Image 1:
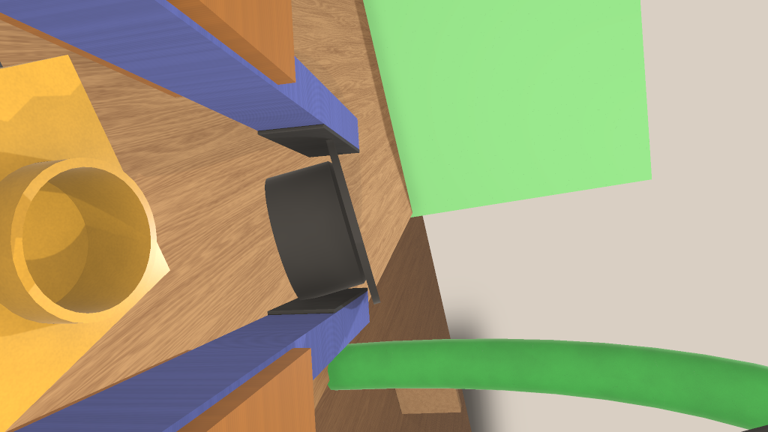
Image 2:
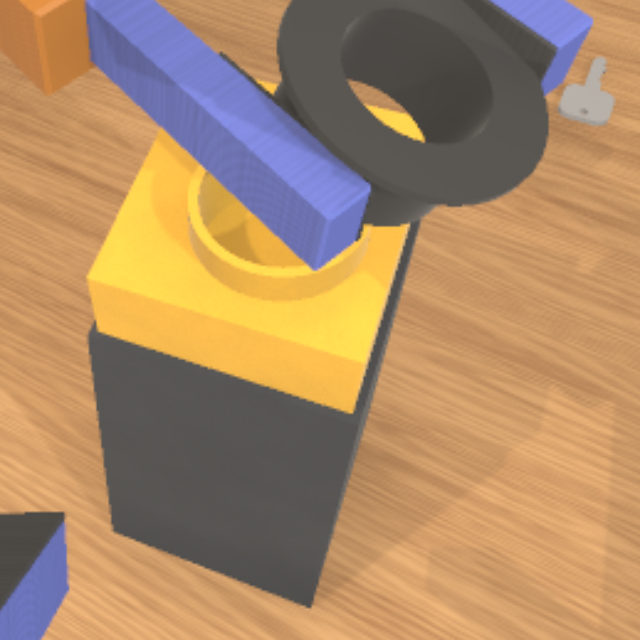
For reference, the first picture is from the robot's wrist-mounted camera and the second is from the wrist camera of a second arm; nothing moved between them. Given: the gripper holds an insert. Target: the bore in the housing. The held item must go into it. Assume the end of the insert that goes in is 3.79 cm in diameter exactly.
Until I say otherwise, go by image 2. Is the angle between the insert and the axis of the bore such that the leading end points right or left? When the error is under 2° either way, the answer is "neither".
Left
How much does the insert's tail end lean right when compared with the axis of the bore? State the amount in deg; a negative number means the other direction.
21
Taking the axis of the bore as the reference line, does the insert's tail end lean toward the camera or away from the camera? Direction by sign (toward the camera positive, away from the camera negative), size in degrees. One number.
1
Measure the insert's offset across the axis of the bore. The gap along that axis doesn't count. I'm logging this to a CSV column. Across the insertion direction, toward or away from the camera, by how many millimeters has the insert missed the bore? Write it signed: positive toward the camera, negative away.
17.3
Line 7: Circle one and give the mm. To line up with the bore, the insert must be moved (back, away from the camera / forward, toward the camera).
Back, away from the camera, 17.3 mm
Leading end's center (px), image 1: (286, 239)
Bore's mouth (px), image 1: (96, 239)
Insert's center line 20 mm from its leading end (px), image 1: (351, 220)
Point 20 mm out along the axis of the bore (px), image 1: (158, 235)
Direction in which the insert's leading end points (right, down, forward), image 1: [-0.96, 0.28, -0.06]
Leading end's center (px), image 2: (359, 140)
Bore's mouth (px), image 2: (279, 198)
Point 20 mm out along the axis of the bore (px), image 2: (283, 146)
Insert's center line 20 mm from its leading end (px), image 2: (413, 78)
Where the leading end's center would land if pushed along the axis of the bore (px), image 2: (338, 266)
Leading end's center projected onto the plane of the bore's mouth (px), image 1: (158, 247)
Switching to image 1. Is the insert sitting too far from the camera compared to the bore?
Yes
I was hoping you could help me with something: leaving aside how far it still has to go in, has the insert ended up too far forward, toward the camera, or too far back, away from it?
back
